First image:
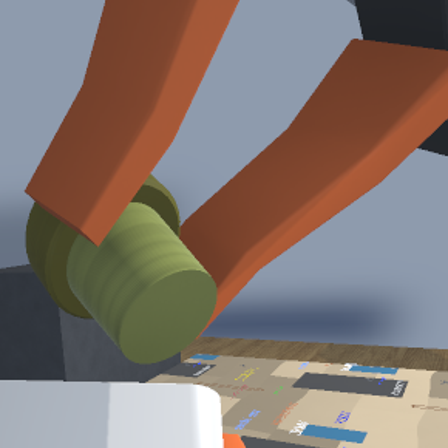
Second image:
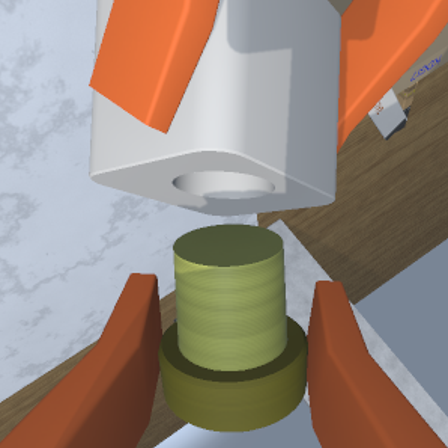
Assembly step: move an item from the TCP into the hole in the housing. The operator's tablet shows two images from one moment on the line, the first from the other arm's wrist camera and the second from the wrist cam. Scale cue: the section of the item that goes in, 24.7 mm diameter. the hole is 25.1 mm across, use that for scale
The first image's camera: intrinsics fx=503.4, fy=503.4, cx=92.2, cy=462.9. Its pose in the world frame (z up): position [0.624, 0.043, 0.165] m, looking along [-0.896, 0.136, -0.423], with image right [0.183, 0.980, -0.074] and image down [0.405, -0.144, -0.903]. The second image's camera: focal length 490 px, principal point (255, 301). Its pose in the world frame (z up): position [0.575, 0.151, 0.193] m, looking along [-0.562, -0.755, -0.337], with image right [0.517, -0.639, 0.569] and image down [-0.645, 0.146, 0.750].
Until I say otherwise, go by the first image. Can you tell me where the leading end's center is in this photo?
(169, 320)
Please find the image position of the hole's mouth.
(101, 418)
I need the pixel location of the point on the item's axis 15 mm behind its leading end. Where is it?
(134, 278)
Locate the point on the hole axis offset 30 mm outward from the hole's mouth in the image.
(102, 300)
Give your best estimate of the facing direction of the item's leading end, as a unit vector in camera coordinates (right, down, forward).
[0.44, 0.75, -0.50]
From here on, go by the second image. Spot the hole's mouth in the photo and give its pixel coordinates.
(224, 186)
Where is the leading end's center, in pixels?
(228, 243)
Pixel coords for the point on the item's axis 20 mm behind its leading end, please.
(232, 325)
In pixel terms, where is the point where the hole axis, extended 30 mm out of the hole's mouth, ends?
(219, 308)
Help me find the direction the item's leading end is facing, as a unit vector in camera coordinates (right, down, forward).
[-0.02, -0.87, -0.49]
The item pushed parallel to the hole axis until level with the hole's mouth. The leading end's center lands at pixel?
(231, 163)
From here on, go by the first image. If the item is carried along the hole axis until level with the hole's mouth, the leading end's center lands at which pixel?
(171, 394)
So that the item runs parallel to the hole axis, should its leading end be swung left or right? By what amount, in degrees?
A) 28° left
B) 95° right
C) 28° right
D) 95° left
A
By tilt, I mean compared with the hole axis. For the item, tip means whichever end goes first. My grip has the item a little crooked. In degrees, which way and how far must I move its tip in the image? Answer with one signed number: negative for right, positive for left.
28°
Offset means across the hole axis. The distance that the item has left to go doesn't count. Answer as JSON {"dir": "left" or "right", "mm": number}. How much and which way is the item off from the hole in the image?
{"dir": "right", "mm": 14.5}
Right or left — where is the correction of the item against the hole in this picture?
Left
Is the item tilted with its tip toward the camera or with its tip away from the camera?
It's tilted 14° with its tip toward the camera.
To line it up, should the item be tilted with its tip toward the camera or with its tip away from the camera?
Tilt it 14° with its tip away from the camera.
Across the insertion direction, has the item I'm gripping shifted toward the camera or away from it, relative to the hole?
It has shifted toward the camera.
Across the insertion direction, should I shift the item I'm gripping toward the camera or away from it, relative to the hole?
I should shift it away from the camera.
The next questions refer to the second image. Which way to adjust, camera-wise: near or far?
Far.
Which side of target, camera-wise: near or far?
Near.
